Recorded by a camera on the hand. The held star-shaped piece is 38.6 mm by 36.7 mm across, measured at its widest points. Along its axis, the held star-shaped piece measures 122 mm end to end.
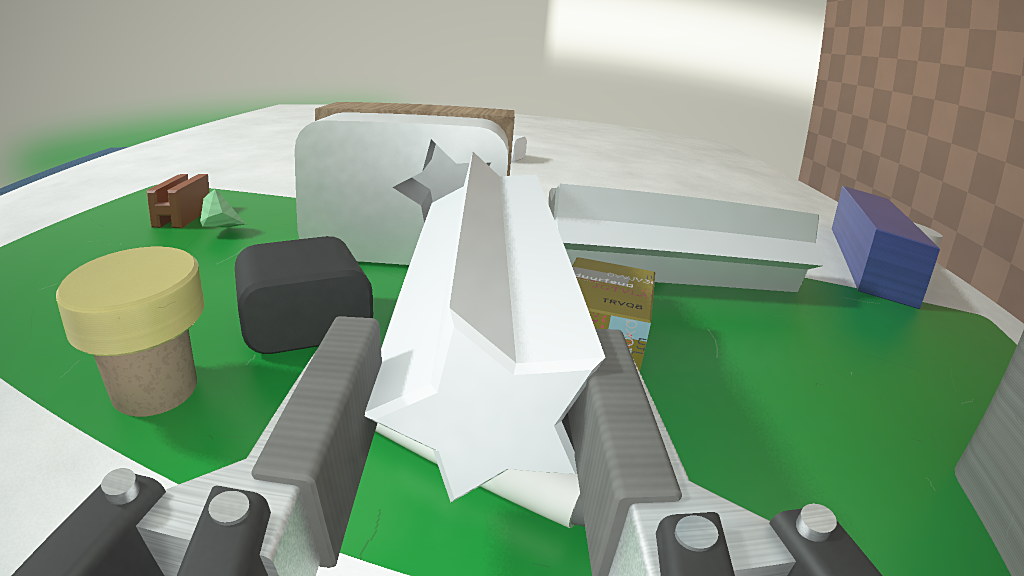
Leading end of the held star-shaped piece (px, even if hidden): [488, 204]
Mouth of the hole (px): [445, 190]
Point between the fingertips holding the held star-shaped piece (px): [476, 367]
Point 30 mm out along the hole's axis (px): [434, 212]
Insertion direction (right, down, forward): [0.00, -0.41, 0.91]
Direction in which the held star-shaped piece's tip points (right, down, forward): [-0.04, -0.42, 0.91]
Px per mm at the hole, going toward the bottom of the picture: 2.5
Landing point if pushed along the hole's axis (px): [489, 195]

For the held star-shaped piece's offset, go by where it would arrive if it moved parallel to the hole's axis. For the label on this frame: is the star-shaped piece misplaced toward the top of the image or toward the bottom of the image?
Bottom

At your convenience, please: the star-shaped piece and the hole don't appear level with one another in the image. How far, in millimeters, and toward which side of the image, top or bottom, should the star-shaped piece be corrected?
Toward the top, 2.2 mm

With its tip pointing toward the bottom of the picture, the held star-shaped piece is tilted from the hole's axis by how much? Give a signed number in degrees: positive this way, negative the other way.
0

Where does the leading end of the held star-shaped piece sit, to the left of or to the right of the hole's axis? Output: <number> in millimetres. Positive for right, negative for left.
16.9

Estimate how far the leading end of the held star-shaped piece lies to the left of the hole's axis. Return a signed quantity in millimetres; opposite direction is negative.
-16.9

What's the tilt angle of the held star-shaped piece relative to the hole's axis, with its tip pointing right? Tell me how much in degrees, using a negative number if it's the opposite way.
-2

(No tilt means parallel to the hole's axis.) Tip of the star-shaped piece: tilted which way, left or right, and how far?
2° to the left

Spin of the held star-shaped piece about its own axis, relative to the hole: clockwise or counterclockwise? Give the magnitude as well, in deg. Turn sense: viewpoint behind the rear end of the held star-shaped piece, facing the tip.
Counterclockwise, 2°

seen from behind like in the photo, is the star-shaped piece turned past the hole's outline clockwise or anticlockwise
anticlockwise
